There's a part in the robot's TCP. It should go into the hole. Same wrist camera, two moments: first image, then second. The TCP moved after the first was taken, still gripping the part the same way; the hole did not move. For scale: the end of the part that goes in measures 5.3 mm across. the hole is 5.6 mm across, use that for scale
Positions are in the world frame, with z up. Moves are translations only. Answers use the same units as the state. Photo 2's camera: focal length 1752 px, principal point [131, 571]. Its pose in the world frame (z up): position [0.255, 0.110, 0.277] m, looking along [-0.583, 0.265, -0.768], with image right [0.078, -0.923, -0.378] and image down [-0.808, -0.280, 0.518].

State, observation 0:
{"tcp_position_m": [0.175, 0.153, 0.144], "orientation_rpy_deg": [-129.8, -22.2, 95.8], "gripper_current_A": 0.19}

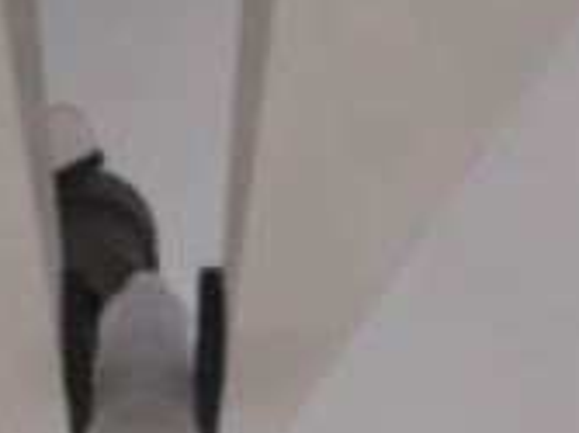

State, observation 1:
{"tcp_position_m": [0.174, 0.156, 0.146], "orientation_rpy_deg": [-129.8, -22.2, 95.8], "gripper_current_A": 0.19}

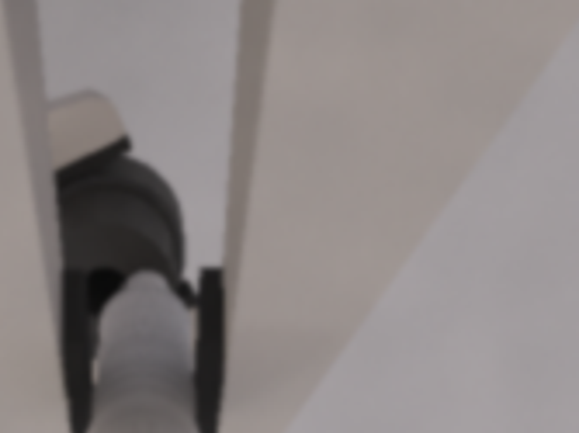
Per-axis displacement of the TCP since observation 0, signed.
[-0.001, 0.003, 0.002]
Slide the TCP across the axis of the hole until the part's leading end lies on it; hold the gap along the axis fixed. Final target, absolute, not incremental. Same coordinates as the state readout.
[0.173, 0.160, 0.148]
